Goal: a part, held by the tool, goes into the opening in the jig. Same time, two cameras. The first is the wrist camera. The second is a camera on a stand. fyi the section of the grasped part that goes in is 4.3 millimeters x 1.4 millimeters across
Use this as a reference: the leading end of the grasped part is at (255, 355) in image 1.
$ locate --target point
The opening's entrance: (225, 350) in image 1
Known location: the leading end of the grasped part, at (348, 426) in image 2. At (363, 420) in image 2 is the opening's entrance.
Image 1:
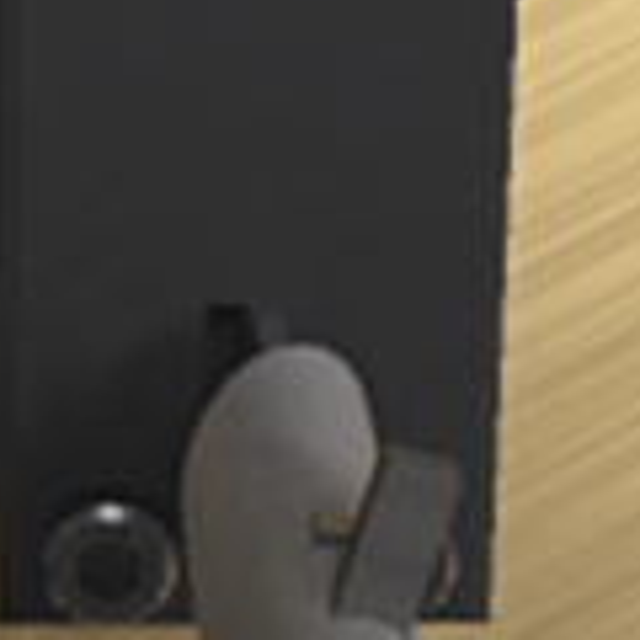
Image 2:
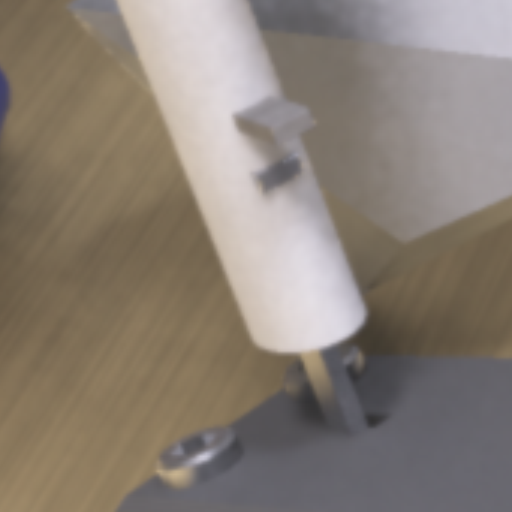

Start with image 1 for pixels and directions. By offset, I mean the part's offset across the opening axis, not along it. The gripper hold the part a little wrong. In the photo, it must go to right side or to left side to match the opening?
Left side
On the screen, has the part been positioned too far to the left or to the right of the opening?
It has been positioned too far to the right.
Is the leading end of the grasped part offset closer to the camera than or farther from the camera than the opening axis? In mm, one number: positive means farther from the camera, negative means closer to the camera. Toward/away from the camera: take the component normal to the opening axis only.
0.2
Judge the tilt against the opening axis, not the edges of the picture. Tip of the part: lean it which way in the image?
Right
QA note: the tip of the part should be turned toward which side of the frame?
Right
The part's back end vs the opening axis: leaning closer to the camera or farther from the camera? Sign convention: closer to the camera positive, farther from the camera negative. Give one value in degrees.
4
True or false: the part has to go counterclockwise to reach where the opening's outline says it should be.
True.
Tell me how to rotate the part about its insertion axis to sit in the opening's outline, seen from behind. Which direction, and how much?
Counterclockwise, 17 degrees
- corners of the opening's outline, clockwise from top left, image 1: (205, 304), (248, 304), (245, 397), (203, 397)
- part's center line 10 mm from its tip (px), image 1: (278, 485)
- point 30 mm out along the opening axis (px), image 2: (207, 46)
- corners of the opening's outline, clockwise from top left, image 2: (332, 426), (351, 412), (393, 414), (374, 428)
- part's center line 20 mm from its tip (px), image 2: (253, 182)
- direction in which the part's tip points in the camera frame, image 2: [0.32, 0.86, 0.39]
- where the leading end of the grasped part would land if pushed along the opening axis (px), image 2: (349, 429)
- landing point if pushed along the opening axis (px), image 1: (255, 351)
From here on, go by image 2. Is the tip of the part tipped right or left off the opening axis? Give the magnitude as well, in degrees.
1° left
